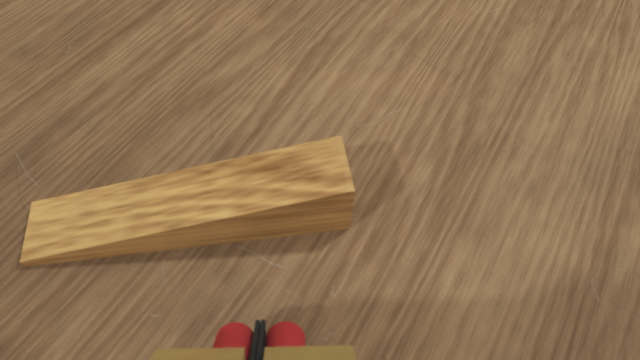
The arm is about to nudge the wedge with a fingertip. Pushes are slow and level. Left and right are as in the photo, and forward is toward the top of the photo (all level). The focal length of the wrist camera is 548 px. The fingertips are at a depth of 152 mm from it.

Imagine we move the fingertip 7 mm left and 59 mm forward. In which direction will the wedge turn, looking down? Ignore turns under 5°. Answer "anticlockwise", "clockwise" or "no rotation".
anticlockwise

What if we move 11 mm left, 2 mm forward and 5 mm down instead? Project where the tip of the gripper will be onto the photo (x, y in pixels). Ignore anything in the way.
[222, 346]

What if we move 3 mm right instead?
[271, 347]

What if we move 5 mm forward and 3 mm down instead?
[262, 334]

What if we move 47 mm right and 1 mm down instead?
[428, 349]
